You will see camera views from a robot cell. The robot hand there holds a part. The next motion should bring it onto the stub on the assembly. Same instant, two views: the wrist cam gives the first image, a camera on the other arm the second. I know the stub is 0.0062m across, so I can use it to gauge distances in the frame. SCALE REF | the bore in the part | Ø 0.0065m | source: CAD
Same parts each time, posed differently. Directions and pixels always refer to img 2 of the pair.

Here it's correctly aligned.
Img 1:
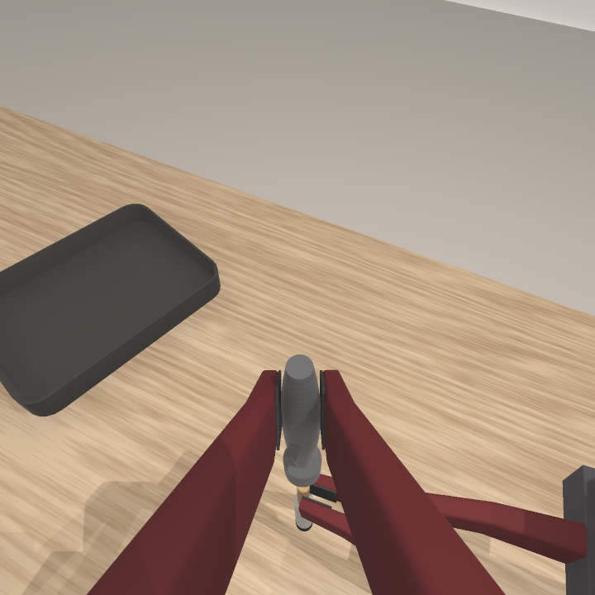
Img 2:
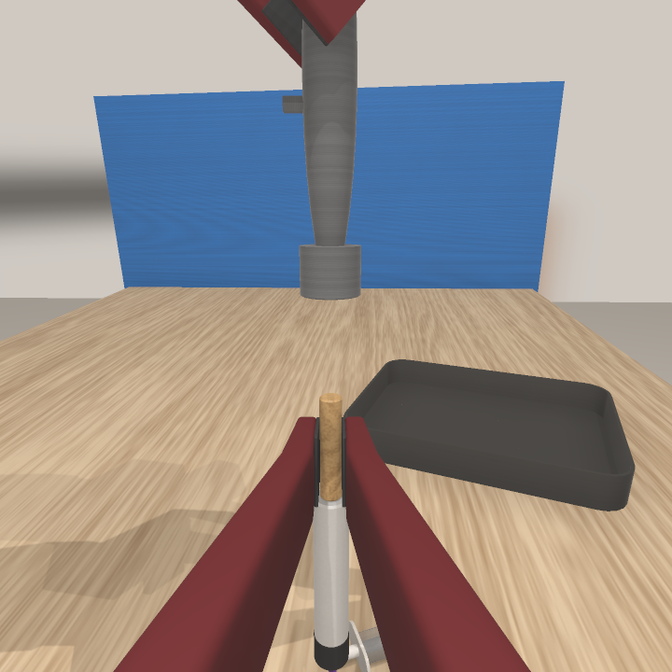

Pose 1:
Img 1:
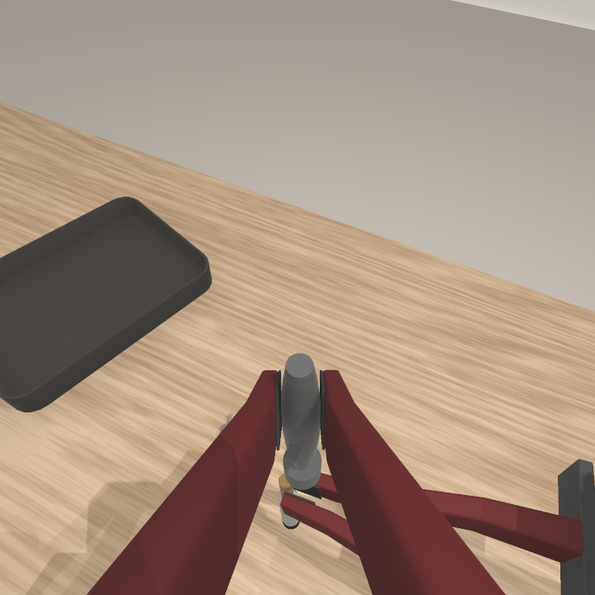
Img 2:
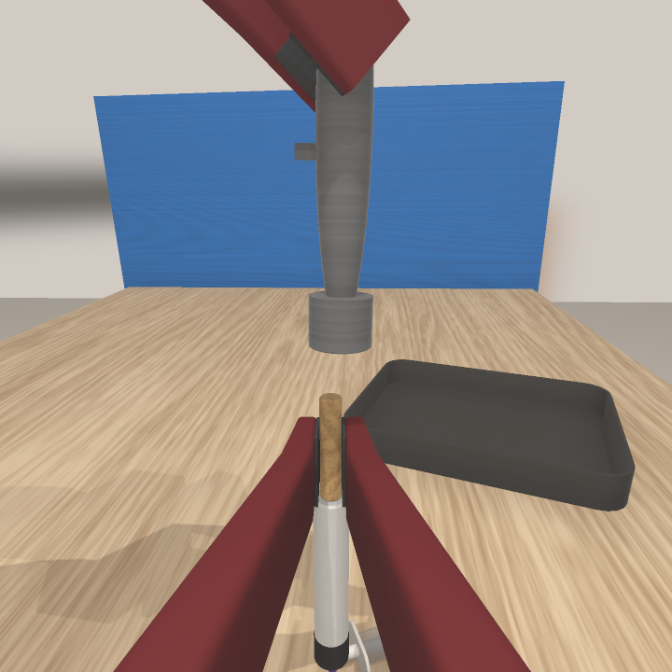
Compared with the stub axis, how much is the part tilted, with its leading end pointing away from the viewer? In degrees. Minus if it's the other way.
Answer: 0
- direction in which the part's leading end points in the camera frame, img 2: [-0.02, 0.97, 0.24]

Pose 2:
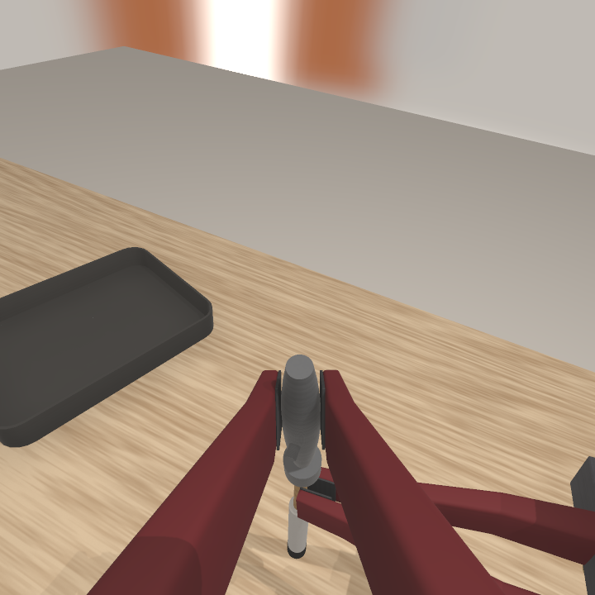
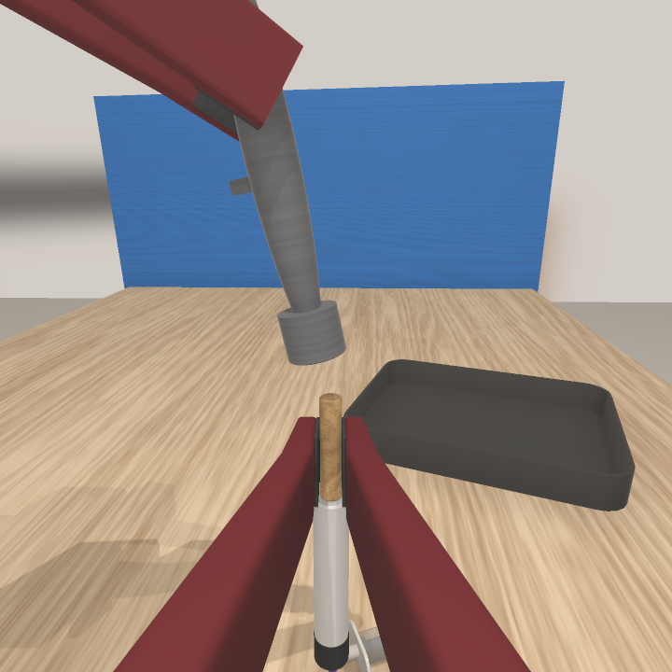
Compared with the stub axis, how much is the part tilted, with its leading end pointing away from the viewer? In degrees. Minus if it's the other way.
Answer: 1
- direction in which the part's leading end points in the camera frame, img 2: [0.21, 0.94, 0.27]

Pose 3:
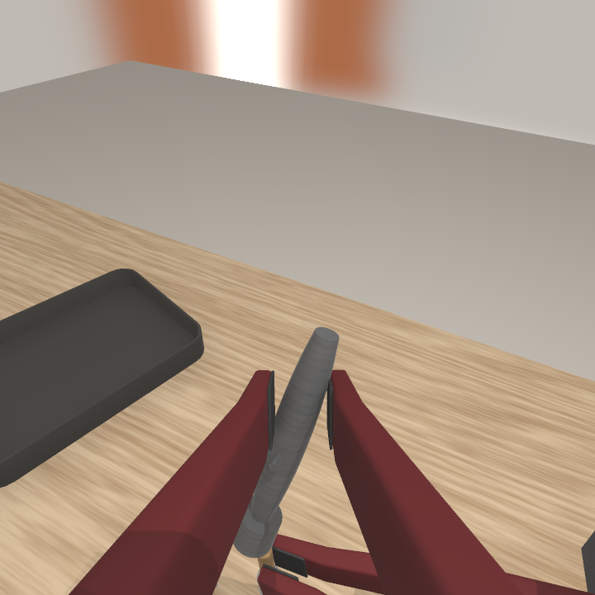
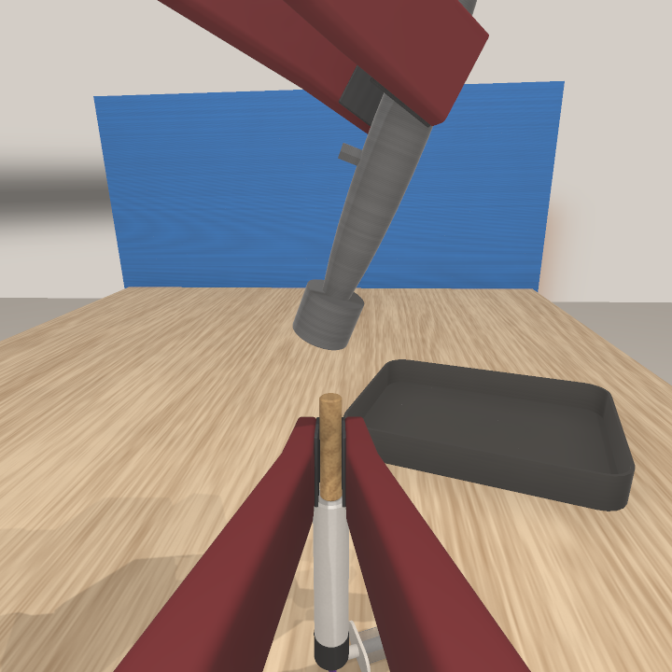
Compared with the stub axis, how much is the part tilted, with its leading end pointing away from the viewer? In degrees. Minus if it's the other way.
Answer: 12
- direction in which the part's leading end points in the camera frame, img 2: [-0.35, 0.84, 0.41]
